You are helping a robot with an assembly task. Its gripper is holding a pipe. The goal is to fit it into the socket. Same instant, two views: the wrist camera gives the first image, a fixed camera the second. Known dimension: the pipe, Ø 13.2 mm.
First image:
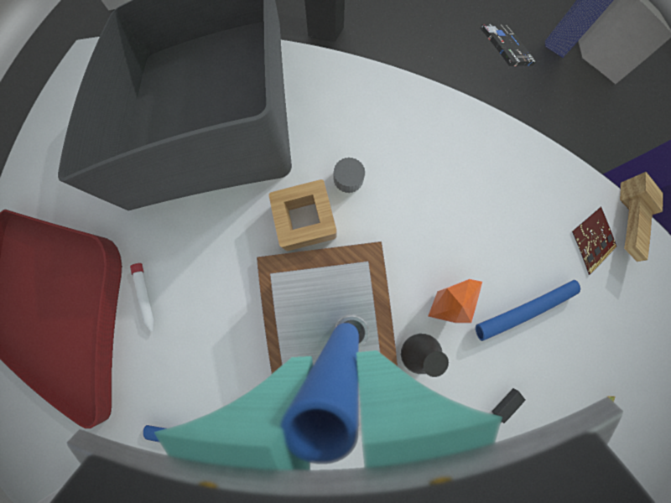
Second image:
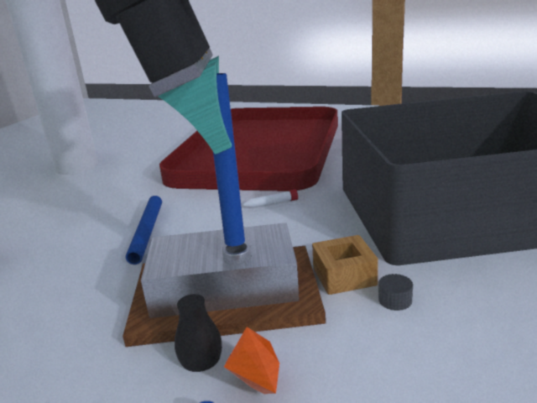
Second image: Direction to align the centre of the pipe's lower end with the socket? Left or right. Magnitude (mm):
0 mm

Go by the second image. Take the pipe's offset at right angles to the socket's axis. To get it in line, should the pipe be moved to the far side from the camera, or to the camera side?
To the camera side, 3 mm.
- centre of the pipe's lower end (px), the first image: [345, 335]
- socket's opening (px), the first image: [351, 333]
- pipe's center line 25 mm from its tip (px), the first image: [343, 345]
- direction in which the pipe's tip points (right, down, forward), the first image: [0.08, 0.12, 0.99]
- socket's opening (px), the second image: [236, 247]
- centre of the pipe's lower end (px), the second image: [234, 241]
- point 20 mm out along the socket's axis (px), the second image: [232, 219]
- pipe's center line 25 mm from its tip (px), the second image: [230, 205]
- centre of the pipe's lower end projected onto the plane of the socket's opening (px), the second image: [235, 244]
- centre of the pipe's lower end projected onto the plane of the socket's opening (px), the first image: [345, 334]
